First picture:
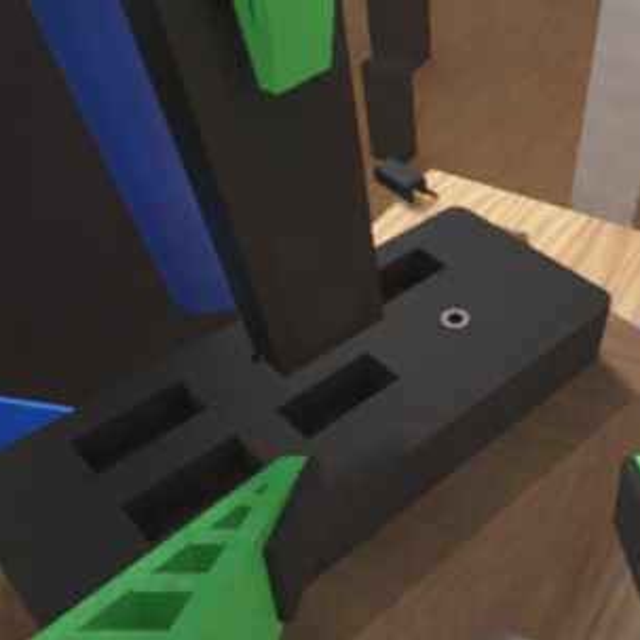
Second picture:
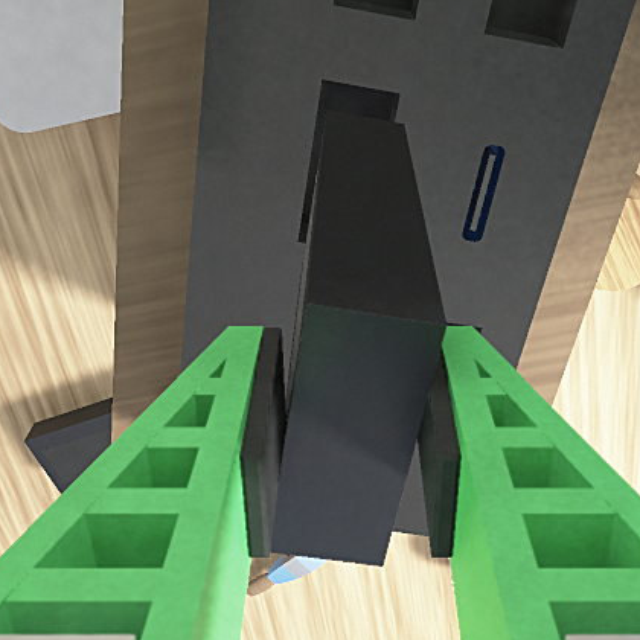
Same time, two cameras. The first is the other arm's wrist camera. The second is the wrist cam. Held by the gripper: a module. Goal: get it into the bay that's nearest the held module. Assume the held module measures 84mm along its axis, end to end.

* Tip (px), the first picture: (320, 334)
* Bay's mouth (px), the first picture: (338, 393)
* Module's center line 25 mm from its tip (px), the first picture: (301, 256)
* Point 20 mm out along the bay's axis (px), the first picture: (326, 345)
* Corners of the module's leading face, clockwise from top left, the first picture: (253, 350), (352, 294), (384, 318), (284, 378)
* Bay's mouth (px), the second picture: (346, 171)
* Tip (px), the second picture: (349, 205)
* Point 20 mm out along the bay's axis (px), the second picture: (346, 200)
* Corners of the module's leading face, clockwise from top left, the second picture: (326, 109), (404, 123), (370, 290), (300, 278)
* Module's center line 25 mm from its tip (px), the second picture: (349, 253)
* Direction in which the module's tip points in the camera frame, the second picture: [0.00, -0.53, 0.85]
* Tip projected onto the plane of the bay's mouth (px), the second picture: (349, 168)
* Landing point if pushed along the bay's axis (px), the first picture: (335, 393)
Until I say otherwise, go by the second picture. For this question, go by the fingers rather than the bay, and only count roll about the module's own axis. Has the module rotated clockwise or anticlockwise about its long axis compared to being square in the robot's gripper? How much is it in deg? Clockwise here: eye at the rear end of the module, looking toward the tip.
Clockwise, 10°
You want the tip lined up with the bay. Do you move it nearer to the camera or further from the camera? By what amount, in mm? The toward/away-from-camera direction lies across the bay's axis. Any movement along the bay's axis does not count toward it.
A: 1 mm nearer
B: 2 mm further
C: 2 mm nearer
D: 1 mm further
D
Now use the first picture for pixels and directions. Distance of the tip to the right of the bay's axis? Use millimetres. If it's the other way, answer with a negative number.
-1
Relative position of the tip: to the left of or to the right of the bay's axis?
Left
